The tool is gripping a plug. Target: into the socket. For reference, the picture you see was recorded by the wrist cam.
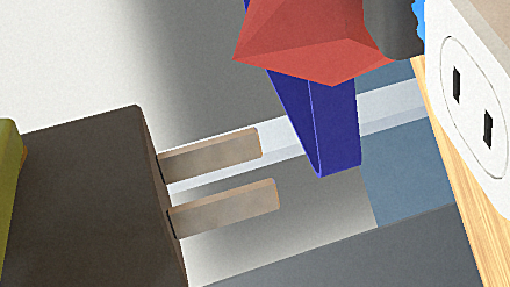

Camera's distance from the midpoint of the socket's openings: 15.5 cm
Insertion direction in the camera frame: [0.93, -0.26, 0.28]
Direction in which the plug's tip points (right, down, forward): [0.94, -0.25, 0.24]
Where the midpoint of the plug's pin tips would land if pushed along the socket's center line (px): (465, 106)
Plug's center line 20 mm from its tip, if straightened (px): (150, 202)

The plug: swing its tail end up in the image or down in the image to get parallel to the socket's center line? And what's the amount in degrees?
1° down

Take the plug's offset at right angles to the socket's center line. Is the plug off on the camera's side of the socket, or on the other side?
the other side

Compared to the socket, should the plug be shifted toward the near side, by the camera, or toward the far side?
Toward the near side, 3.2 mm.

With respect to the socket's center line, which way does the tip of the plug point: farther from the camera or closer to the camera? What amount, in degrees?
3° closer

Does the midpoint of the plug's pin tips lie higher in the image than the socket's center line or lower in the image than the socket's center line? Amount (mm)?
0.4 mm higher

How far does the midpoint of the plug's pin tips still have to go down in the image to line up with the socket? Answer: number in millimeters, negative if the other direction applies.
0.4
